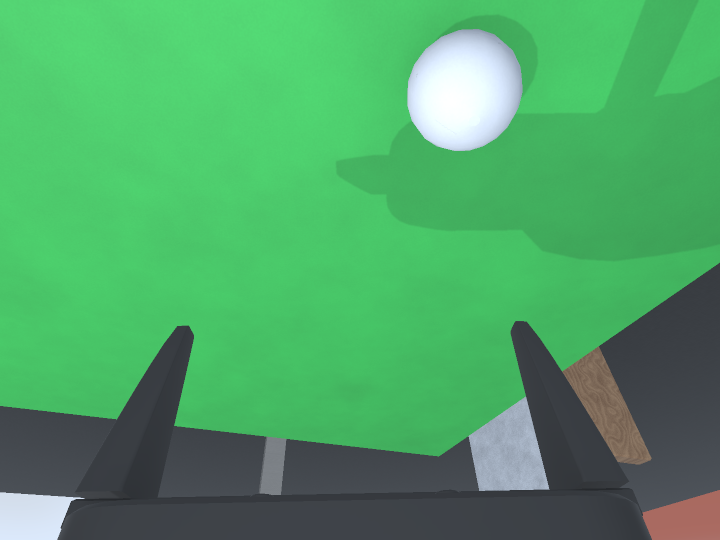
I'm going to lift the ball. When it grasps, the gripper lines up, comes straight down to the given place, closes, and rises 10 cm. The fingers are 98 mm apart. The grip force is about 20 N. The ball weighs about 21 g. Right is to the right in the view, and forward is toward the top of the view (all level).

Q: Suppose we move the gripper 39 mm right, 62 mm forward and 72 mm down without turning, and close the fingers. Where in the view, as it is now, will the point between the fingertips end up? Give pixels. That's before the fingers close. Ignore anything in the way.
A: (474, 20)

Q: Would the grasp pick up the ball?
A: No

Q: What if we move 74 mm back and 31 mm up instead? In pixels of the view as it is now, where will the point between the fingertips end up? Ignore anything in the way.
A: (356, 503)

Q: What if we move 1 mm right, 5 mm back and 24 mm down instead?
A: (356, 278)

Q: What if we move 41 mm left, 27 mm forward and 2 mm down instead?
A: (193, 265)

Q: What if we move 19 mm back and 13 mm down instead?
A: (353, 328)

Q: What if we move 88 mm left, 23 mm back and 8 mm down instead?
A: (106, 349)

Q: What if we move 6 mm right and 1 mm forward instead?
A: (373, 325)

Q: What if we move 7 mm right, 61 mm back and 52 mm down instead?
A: (367, 311)

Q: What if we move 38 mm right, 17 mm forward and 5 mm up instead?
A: (494, 303)
